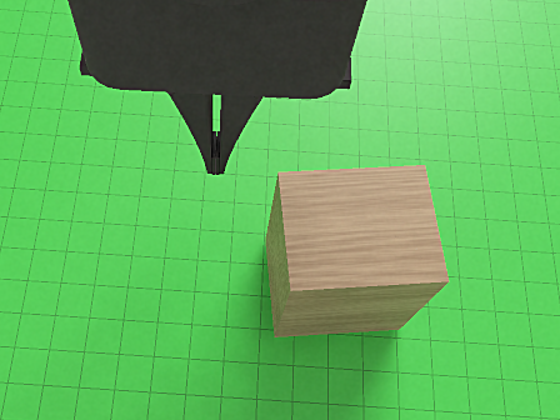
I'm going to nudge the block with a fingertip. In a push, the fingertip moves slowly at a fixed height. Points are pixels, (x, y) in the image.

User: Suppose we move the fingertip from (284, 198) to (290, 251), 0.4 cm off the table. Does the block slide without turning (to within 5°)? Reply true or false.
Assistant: false
